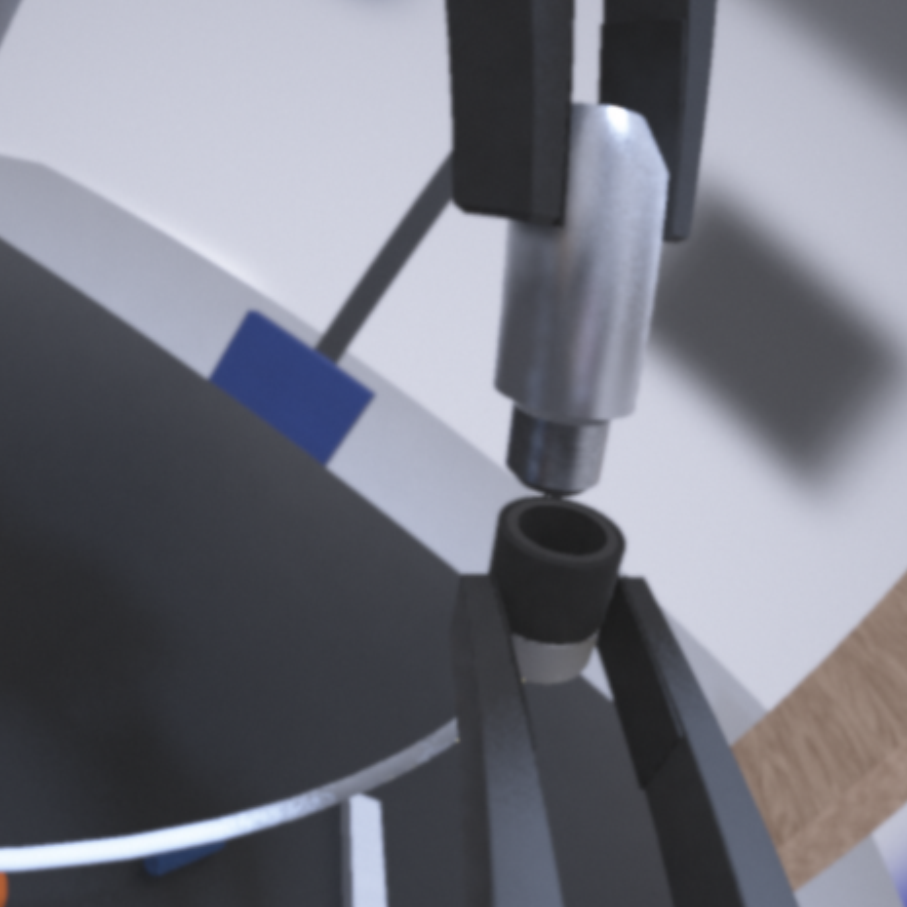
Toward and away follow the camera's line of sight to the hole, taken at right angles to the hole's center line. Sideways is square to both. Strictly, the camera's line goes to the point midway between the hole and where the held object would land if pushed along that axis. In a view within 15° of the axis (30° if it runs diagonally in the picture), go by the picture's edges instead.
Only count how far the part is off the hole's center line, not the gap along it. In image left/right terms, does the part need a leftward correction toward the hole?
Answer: No

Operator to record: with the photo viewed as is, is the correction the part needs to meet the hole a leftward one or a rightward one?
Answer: Rightward

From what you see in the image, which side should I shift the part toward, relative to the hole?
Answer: The right

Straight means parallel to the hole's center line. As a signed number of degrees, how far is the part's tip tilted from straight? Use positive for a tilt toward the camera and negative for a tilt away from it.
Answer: +3°

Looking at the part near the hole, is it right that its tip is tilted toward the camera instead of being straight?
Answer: Yes
